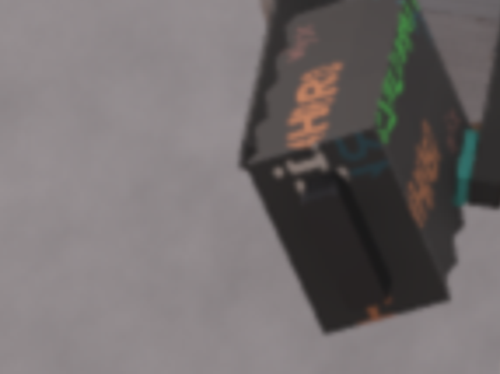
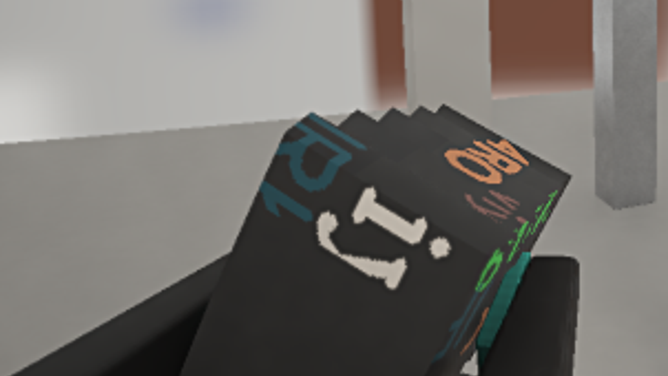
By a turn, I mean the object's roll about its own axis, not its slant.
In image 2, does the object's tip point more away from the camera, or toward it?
away
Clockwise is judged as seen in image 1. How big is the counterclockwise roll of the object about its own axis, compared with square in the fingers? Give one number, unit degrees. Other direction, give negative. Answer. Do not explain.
+28
